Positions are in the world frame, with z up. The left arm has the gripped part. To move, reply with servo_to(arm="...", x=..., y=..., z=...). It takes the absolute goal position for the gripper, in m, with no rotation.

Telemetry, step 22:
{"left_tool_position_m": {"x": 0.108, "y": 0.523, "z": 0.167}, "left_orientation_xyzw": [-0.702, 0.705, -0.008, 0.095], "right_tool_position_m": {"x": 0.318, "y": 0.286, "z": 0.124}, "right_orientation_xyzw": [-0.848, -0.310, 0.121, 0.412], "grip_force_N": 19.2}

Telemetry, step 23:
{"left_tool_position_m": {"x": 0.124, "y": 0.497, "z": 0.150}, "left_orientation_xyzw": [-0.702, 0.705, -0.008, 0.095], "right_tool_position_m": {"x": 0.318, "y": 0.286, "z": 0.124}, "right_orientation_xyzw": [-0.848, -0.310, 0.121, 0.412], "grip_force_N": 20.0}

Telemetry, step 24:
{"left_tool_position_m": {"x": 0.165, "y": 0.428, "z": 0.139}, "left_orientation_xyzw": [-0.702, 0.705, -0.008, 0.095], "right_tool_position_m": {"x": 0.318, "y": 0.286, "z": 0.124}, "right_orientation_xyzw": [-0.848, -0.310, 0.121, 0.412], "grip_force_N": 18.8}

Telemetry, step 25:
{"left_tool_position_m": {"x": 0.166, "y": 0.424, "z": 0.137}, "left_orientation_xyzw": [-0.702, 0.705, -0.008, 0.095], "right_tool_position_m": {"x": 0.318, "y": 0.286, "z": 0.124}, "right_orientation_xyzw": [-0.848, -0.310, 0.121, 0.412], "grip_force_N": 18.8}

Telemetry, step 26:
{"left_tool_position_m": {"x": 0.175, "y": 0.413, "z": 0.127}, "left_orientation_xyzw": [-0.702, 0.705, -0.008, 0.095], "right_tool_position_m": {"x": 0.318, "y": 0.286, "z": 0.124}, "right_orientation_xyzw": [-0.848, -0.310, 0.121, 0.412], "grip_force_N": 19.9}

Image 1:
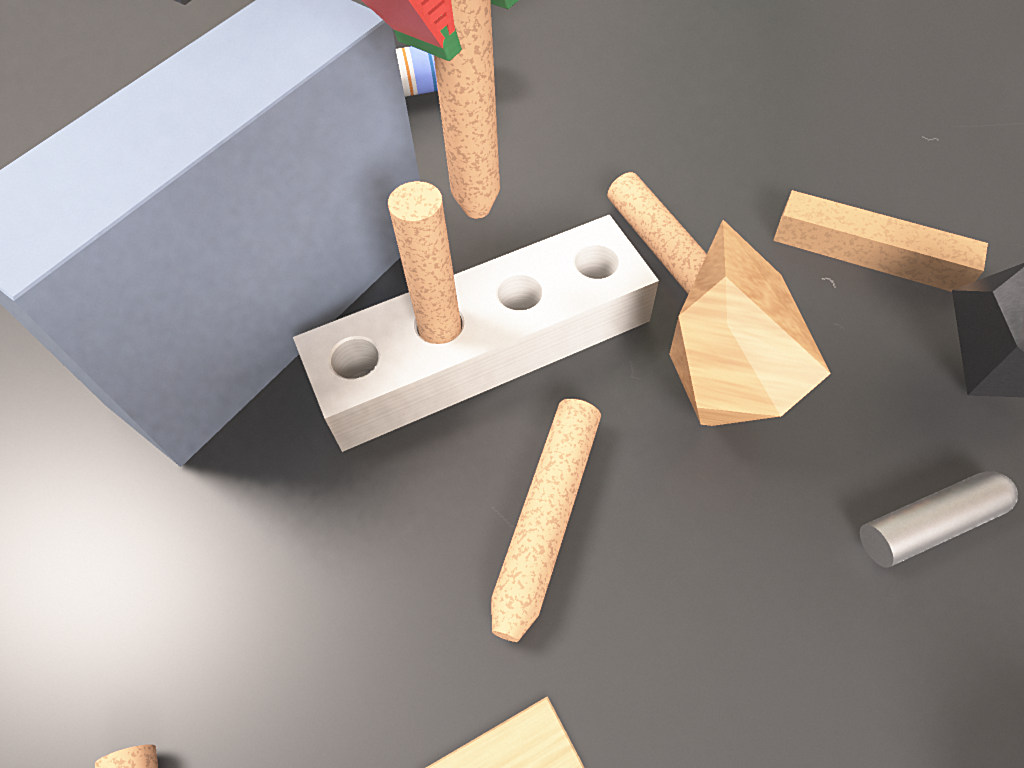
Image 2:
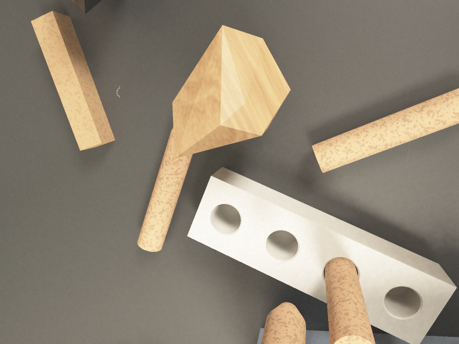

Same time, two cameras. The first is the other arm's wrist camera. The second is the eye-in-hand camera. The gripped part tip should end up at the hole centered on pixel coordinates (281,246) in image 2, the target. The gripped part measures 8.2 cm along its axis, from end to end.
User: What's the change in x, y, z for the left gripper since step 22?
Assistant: {"x": 0.067, "y": -0.110, "z": -0.040}

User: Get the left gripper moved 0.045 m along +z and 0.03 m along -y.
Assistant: servo_to(arm="left", x=0.175, y=0.383, z=0.172)
